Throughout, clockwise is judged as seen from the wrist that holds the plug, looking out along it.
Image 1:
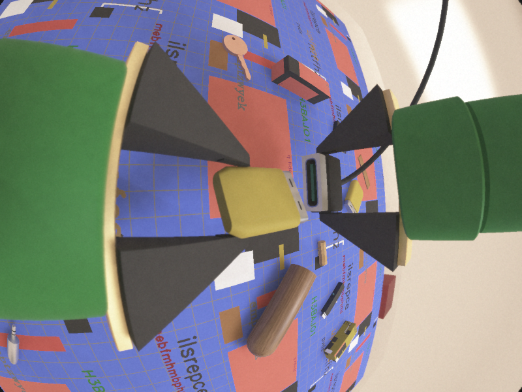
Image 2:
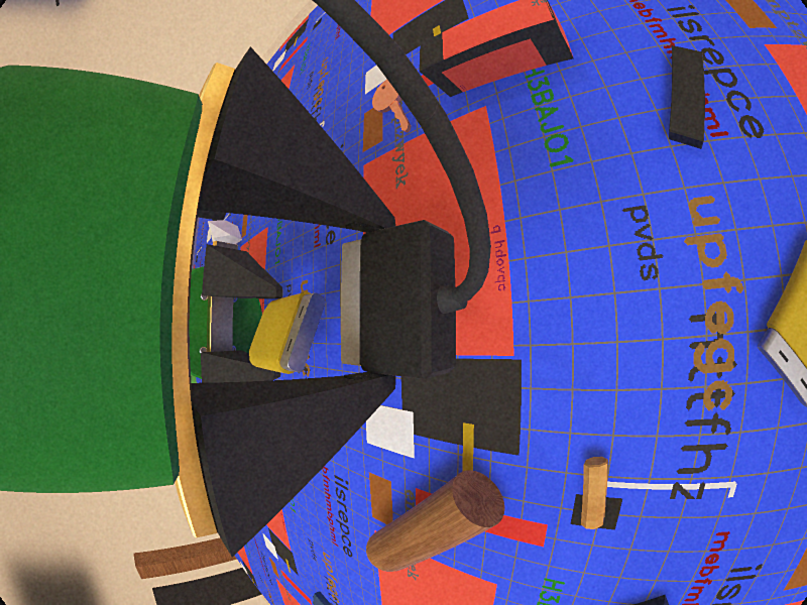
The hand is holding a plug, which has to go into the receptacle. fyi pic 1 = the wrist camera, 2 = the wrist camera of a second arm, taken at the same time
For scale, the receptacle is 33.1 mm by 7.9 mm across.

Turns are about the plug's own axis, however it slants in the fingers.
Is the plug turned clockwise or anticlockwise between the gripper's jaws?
anticlockwise

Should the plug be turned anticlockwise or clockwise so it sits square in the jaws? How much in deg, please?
clockwise, 23°
